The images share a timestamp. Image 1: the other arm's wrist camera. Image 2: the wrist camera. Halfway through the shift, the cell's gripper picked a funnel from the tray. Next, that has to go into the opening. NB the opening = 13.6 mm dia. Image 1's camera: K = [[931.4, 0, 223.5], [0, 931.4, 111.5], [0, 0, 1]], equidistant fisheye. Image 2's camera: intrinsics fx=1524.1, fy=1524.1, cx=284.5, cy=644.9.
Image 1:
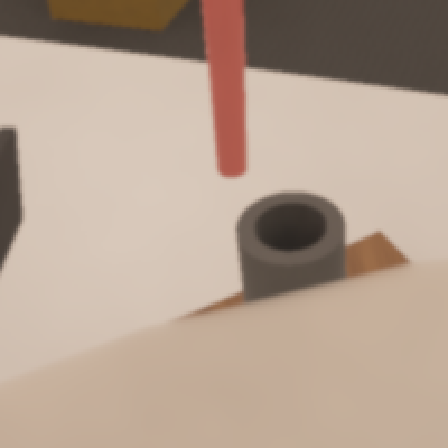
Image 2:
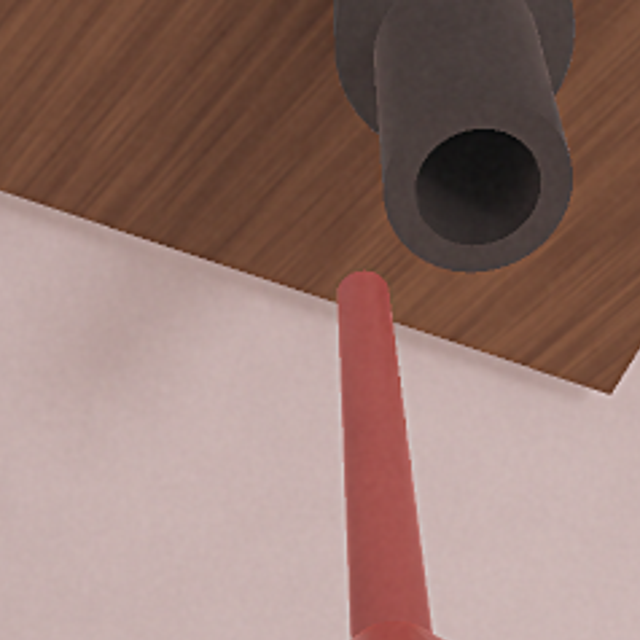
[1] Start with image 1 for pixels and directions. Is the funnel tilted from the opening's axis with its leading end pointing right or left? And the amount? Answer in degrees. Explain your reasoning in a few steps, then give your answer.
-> Leading end at (232, 168)
20 mm back along its center line: (226, 63)
If it were straight, that would be at (220, 63)
The difference has a component of 5.6 px right
At about 6.68 px/mm, that's 5.6 / 6.68 = 0.8 mm
Its rear end leans asin(0.8 / 20) = 2° that way, so its leading end points left
So: left, 2°
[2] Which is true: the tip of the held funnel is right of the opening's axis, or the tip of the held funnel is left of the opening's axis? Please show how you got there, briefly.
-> Leading end at (232, 168), opening at (290, 226)
Gap along the axis ≈ 21.8 mm
Pushed straight in, it lands at (243, 265)
Its miss has a component of 50.8 px left
Scale that way ≈ 5.55 px/mm
Offset = 50.8 / 5.55 = 9.2 mm
So: left
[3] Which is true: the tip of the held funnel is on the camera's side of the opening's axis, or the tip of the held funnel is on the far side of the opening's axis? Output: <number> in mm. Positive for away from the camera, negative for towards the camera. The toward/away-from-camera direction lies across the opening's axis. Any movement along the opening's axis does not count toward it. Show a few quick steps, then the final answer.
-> Image 1: leading end at (232, 168), opening at (290, 226)
Image 2: leading end at (362, 293), opening at (477, 188)
Let g be the gap along the axis, d the offset away from image 1's camera, and s the offset to the right in image 1
s ≈ -9.1 mm
In image 1 it looks 10.0 mm out along the axis: 0.75 g + 0.67 d + 0.02 s = 10.0
In image 2 it looks 7.4 mm out along the axis: 0.47 g - 0.45 d + 0.76 s = 7.4
Solving: g = 21.7 mm, d = -9.1 mm
So: -9.1
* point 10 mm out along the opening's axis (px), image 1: (288, 184)
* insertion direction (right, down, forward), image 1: [0.09, 0.82, 0.56]
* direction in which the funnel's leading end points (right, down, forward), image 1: [0.05, 0.82, 0.57]
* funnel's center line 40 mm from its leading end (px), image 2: (386, 575)
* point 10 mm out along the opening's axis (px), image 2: (485, 235)
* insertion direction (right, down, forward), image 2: [0.01, -0.70, 0.72]
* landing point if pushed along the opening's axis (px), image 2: (358, 186)
